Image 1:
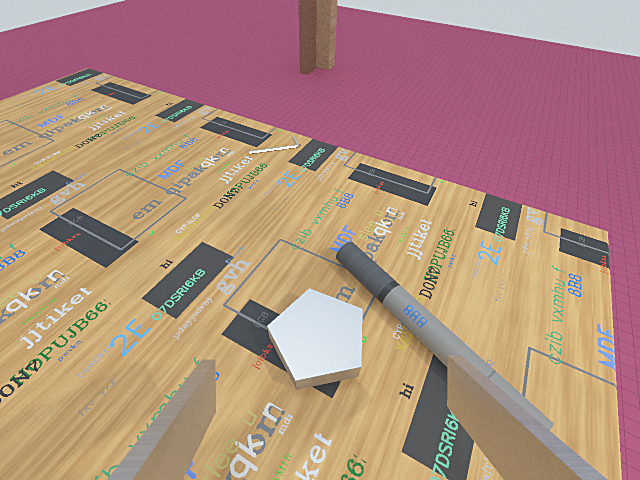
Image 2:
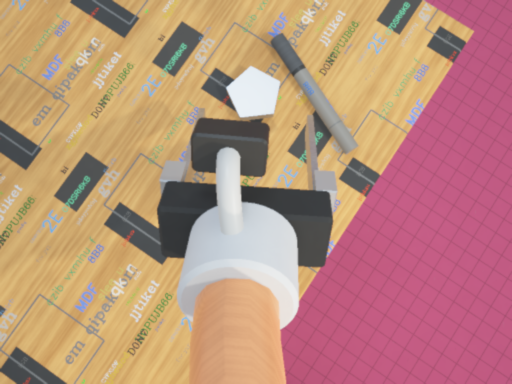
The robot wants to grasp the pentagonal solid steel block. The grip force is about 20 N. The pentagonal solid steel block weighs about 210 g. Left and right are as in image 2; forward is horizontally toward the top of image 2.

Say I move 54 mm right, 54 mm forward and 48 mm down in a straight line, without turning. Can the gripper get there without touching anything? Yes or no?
No
